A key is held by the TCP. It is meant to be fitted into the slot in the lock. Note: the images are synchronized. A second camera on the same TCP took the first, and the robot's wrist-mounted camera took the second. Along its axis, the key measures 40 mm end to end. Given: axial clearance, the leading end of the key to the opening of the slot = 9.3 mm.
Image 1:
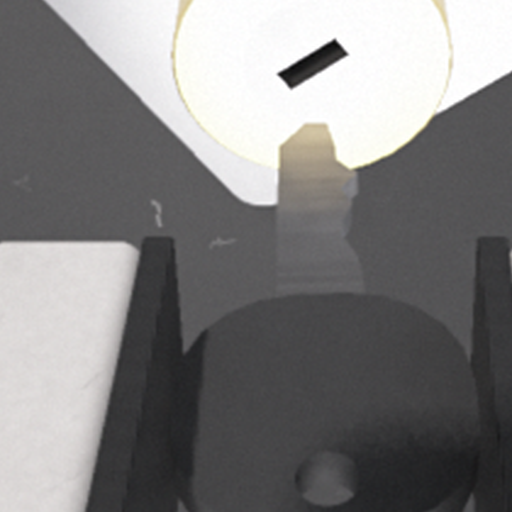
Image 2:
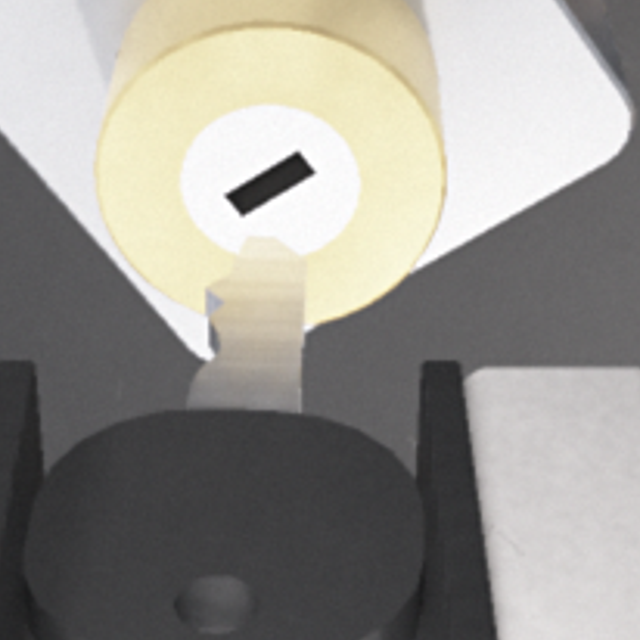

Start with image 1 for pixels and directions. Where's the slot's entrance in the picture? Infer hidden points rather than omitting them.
[312, 63]
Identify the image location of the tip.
[316, 132]
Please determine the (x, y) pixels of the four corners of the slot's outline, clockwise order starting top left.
[274, 73], [335, 35], [351, 54], [290, 91]
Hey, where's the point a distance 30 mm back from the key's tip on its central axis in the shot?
[325, 421]
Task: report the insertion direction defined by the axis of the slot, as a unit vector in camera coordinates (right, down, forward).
[-0.03, -0.53, 0.84]
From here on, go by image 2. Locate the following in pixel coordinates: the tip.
[261, 249]
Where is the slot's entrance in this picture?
[270, 183]
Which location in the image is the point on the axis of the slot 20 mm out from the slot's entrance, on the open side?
[258, 352]
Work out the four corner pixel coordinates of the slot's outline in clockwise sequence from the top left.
[221, 194], [298, 148], [318, 173], [241, 218]
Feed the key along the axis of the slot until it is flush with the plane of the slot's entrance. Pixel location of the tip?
[266, 177]
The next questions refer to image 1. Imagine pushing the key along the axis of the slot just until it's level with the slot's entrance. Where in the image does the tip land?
[315, 68]
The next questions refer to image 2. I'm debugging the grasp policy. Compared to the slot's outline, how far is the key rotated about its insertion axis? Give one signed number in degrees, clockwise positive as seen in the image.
35°
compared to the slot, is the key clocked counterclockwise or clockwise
clockwise
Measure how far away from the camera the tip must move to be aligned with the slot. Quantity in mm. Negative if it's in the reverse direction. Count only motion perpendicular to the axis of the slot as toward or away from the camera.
0.5
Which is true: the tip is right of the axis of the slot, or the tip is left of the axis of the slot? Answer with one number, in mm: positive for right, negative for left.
-0.3
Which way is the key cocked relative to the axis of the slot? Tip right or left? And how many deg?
right, 1°
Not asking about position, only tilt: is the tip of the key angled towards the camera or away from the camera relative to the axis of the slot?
away
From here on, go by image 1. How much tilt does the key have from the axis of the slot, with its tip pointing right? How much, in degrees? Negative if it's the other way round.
-1
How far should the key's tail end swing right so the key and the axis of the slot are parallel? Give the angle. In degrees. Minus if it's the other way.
-1
